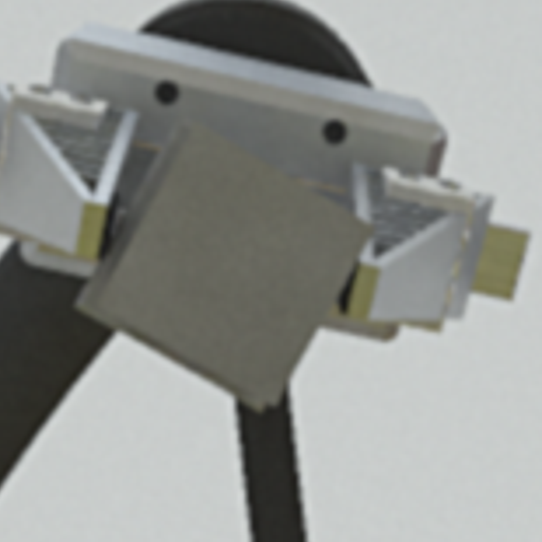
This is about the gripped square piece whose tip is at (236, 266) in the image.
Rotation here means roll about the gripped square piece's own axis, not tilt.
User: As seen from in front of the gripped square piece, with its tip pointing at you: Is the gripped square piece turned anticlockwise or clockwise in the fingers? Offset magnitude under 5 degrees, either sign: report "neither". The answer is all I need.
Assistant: Clockwise
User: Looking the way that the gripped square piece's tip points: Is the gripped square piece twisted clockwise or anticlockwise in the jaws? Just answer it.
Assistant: Anticlockwise
